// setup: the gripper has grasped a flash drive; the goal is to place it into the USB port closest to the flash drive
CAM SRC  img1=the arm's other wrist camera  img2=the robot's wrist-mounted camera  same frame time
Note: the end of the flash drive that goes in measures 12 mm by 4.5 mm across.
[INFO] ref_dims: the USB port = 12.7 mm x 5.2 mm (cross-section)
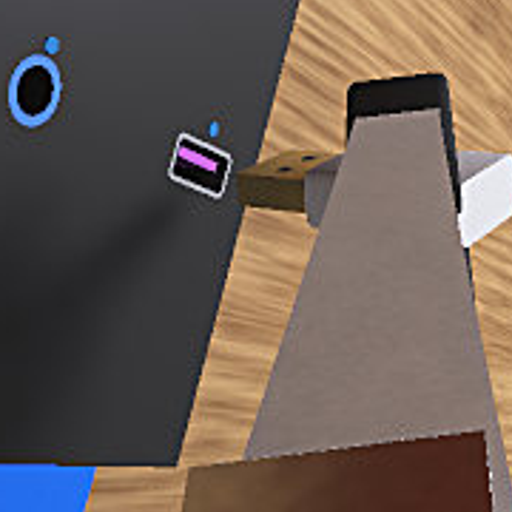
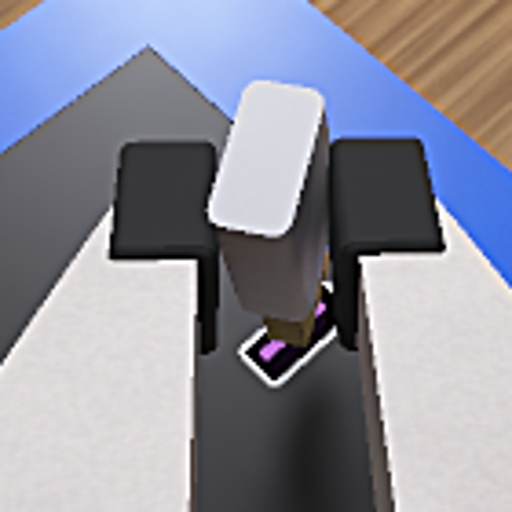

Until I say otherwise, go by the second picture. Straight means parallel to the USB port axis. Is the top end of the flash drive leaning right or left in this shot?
Left.
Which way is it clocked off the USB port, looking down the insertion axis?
Counterclockwise
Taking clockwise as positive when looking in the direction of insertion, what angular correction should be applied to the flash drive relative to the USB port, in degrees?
31°
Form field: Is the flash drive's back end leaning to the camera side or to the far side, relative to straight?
The back end leans 5° to the camera side.
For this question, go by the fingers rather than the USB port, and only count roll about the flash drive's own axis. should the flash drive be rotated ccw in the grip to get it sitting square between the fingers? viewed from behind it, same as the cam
yes
